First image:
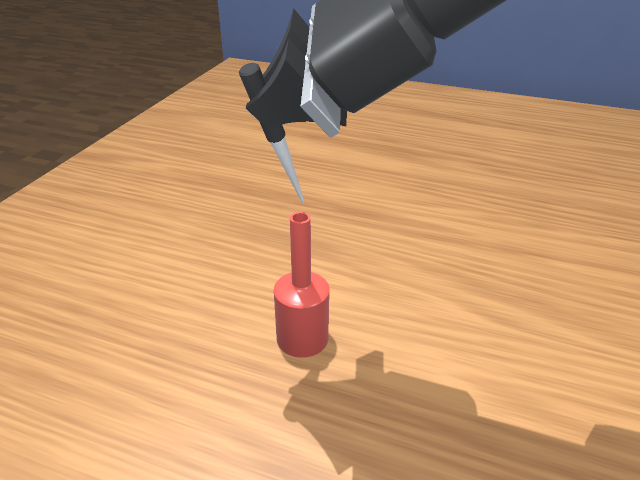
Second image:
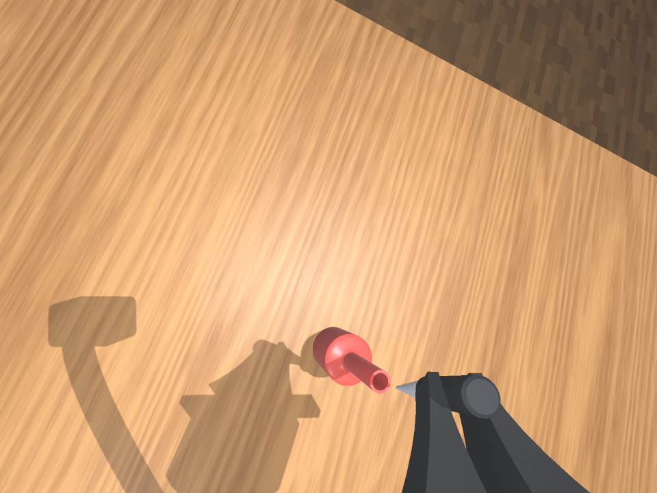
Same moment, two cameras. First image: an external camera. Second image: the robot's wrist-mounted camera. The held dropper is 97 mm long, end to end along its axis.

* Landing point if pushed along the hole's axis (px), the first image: (303, 211)
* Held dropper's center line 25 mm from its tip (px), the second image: (409, 388)
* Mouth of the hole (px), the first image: (300, 217)
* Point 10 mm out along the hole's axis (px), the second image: (387, 387)
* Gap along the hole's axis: 7 mm
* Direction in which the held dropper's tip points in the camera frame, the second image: [-0.02, 0.41, 0.91]
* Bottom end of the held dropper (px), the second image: (397, 387)
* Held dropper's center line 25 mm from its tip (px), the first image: (291, 172)
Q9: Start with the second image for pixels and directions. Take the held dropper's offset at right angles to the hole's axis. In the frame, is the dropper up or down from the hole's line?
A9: It's down from the line in the frame.
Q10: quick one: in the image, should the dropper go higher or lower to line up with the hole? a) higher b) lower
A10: a
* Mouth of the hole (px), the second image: (380, 381)
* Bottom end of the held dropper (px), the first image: (303, 201)
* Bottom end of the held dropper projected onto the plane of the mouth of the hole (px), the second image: (391, 383)
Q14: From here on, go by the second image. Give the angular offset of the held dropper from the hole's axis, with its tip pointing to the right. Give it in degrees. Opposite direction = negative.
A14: 12
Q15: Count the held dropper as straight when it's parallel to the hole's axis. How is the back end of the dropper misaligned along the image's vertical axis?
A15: Tilted up
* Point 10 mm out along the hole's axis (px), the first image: (299, 204)
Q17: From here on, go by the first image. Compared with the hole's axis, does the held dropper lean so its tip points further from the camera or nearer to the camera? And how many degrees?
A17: Further, 11°
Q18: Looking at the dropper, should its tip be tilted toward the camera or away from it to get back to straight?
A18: toward
